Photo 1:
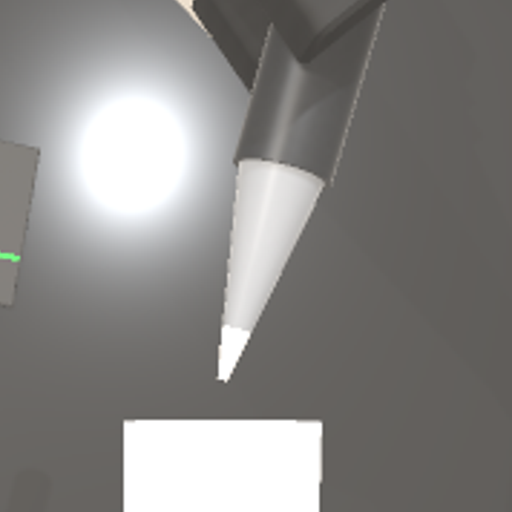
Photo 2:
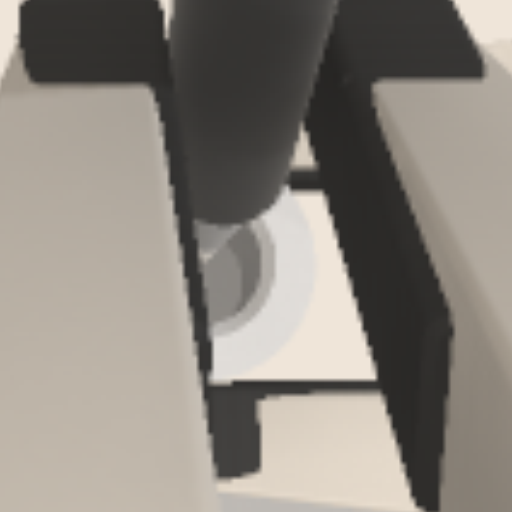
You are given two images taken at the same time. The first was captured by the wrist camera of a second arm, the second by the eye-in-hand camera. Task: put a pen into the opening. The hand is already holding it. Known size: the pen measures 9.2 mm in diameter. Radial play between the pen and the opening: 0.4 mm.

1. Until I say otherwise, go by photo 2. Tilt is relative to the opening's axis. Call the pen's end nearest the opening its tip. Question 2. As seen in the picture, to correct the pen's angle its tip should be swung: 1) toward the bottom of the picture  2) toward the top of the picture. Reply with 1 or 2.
2
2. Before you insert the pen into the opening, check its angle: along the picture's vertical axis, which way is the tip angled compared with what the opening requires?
Down
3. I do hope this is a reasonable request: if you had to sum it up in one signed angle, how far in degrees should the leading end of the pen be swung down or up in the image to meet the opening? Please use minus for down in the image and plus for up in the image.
+15.0°
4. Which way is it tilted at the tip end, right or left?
left
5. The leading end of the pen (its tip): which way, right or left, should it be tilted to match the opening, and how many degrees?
Right, 2.3°
